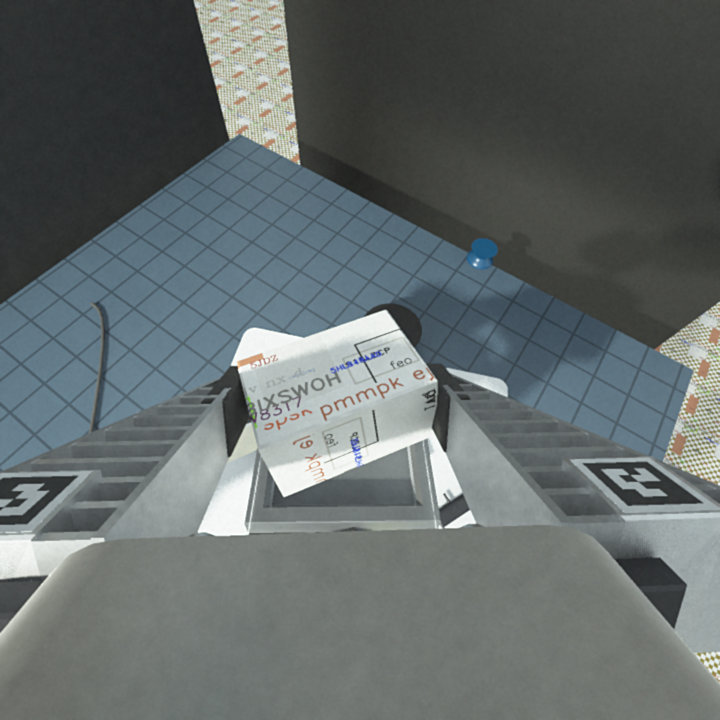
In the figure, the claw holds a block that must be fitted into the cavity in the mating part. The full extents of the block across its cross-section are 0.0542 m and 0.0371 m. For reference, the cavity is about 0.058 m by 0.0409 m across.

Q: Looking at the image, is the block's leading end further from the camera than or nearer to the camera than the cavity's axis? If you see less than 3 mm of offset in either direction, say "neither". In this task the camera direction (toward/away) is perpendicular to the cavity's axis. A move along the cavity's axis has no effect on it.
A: Nearer

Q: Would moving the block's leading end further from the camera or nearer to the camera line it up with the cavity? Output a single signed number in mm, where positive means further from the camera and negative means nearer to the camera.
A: +5.8

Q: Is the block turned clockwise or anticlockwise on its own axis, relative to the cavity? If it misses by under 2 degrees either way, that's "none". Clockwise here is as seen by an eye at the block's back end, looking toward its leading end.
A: Anticlockwise

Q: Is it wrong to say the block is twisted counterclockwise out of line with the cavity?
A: No

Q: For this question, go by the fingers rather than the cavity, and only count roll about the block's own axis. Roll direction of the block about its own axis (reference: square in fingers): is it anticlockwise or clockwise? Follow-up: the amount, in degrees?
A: Anticlockwise, 18.6 degrees

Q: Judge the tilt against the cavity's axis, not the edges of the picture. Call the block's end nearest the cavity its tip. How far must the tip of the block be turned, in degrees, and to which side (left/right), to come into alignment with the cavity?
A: 8.5 degrees, left

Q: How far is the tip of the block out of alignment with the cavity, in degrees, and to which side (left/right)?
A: 8.5 degrees, right
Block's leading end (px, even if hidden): (344, 423)
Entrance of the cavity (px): (343, 455)
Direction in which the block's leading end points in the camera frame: [0.12, 0.69, 0.72]
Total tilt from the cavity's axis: 8.5 degrees
